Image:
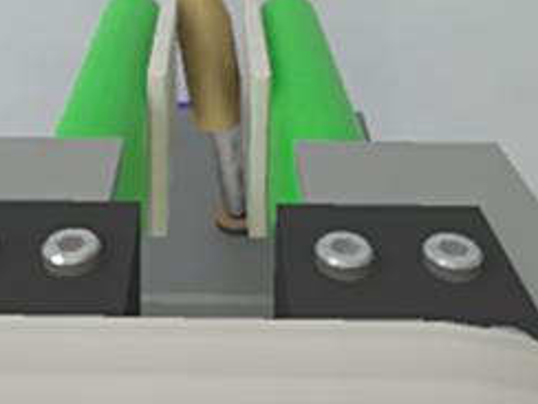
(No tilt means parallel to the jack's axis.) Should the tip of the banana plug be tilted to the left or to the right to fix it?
The tip should be tilted to the left.
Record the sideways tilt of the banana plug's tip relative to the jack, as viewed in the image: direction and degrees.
Right, 9°
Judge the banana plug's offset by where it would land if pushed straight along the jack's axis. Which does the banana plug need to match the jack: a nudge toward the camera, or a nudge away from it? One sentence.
It needs a nudge away from the camera.
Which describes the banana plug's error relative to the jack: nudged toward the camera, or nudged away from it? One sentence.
It's nudged toward the camera.
